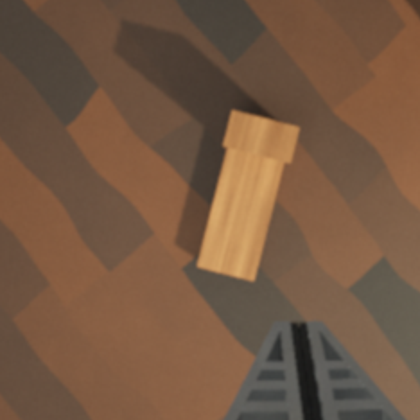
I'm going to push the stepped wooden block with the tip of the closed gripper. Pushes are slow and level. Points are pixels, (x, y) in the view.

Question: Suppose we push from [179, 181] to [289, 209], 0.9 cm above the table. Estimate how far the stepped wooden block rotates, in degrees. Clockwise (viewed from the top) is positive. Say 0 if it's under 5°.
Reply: -64

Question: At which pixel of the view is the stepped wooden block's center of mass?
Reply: [250, 175]

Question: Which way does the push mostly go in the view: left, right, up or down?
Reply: right
